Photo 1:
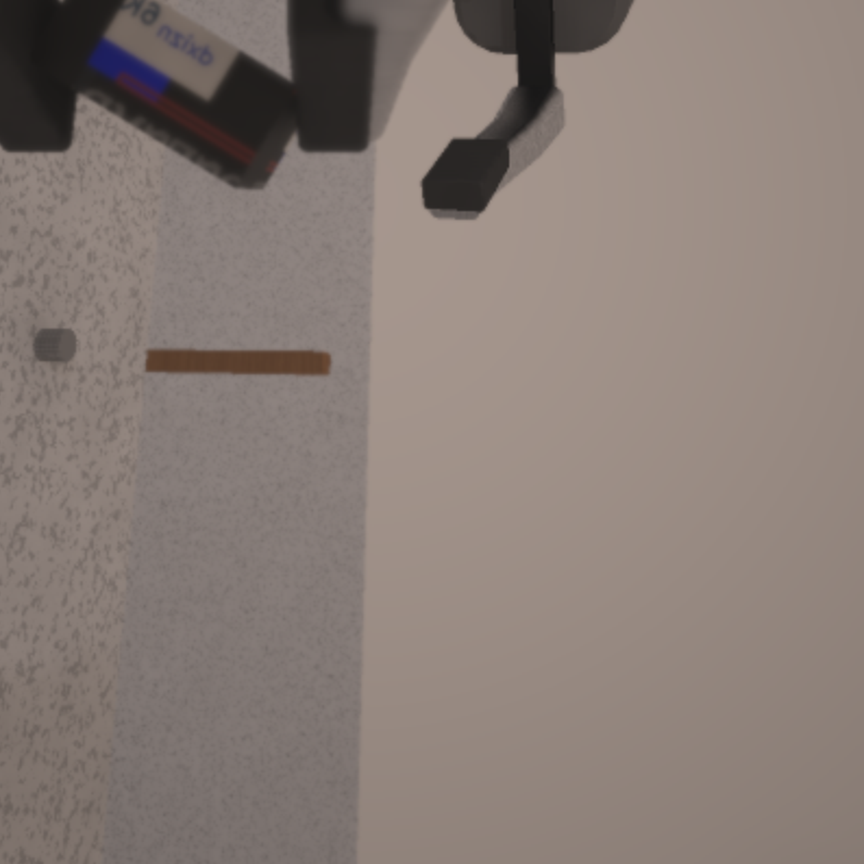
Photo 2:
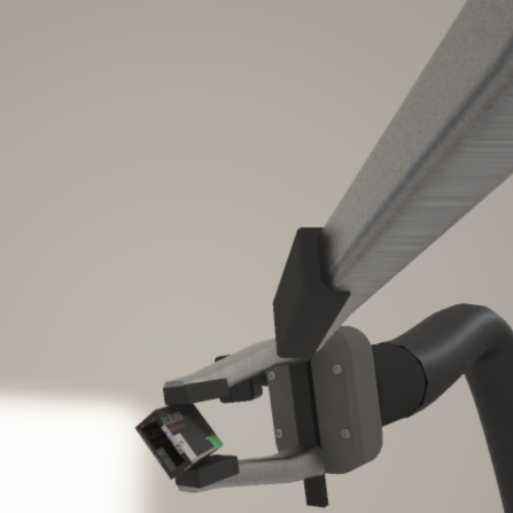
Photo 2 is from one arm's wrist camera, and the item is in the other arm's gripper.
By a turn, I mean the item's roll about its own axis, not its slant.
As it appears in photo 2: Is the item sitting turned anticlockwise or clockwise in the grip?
anticlockwise

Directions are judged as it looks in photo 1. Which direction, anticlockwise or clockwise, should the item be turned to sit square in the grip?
anticlockwise

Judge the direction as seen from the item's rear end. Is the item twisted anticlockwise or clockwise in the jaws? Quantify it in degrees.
clockwise, 32°

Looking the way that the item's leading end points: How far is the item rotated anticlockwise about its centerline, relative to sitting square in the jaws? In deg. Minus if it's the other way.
-32
